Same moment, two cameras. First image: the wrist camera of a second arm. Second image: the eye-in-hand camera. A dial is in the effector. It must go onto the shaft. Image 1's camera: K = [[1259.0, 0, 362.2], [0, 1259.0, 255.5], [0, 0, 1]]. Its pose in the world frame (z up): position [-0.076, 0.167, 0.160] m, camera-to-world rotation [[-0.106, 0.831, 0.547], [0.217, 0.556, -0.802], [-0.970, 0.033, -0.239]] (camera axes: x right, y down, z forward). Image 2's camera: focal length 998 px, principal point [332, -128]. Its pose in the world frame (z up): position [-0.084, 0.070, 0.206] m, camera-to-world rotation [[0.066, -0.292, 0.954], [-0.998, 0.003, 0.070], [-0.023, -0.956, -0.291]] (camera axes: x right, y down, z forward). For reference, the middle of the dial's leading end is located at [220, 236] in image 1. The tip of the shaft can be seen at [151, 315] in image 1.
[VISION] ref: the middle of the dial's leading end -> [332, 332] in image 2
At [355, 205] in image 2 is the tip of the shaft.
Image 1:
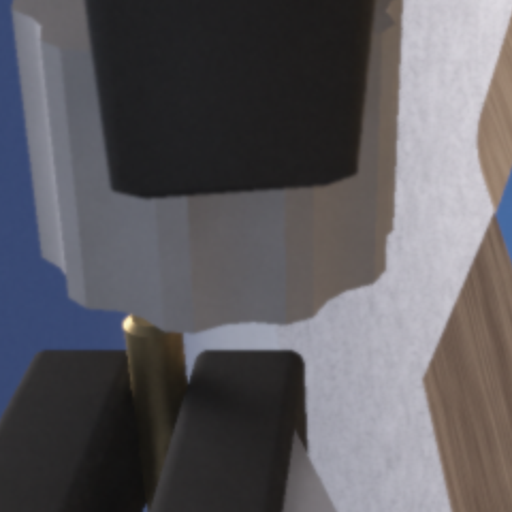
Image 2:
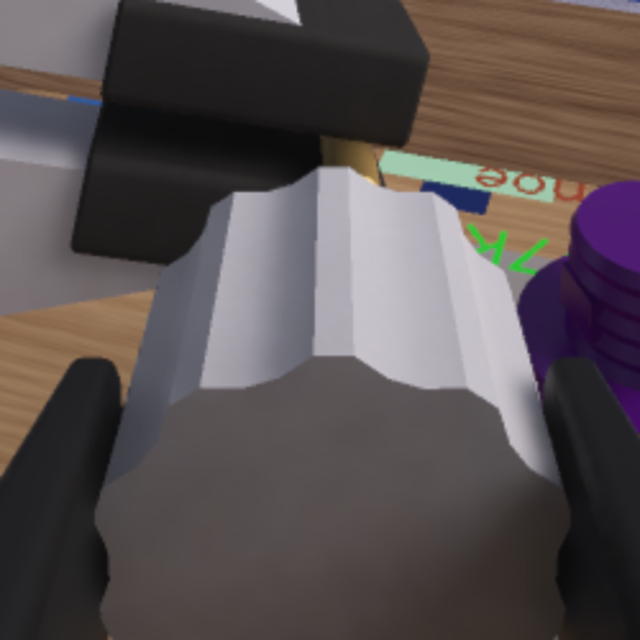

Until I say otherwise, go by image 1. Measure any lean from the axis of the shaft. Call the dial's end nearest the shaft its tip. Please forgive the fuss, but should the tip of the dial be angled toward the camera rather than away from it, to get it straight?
Yes
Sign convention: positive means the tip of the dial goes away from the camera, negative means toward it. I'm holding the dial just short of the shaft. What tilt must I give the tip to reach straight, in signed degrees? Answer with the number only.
-3
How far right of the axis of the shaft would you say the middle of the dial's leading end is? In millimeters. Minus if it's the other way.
6.6
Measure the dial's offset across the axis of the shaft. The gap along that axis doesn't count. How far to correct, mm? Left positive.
6.6 mm
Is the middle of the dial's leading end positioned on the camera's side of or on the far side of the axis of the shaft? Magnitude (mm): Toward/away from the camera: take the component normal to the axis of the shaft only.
2.2 mm to the camera's side
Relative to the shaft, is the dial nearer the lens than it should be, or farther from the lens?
Nearer
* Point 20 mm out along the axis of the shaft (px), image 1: [128, 107]
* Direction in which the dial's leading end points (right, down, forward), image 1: [-0.02, 0.86, 0.51]
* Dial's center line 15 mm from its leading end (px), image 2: [332, 480]
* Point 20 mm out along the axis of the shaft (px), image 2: [375, 353]
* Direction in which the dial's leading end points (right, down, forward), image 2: [0.00, -0.22, 0.97]
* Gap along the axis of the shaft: 8.4 mm
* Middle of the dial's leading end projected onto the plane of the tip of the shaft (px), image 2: [328, 272]
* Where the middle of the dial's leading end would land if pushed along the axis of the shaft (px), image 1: [227, 320]
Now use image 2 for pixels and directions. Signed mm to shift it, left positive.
-3.0 mm
